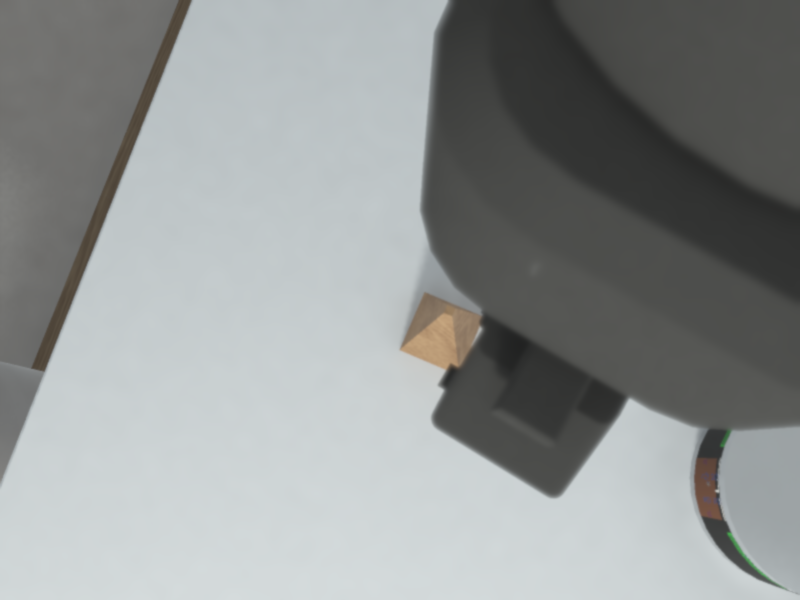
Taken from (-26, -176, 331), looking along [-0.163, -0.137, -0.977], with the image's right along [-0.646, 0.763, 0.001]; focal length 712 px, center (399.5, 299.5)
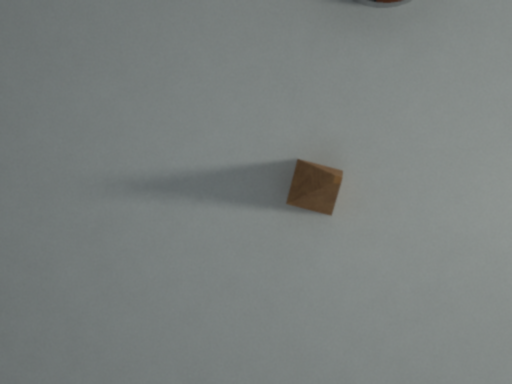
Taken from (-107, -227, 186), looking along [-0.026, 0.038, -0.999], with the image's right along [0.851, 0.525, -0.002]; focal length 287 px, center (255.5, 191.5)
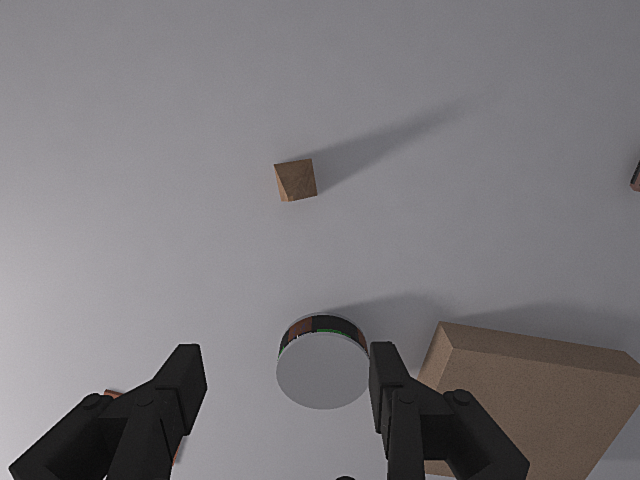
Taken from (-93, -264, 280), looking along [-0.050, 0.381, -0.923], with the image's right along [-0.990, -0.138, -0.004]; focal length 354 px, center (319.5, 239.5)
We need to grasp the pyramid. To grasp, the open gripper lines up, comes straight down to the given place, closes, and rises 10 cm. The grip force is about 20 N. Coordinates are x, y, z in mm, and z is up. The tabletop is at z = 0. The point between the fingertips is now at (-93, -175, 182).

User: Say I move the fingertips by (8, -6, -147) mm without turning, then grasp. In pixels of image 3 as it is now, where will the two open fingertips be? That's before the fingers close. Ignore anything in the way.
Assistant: (255, 215) and (334, 213)

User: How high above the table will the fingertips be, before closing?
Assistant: 35 mm

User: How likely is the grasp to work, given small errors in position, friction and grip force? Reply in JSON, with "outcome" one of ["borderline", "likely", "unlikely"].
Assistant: {"outcome": "unlikely"}

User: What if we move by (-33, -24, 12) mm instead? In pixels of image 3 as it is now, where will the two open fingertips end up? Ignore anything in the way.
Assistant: (304, 346) and (498, 343)

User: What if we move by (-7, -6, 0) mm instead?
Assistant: (225, 355) and (393, 353)
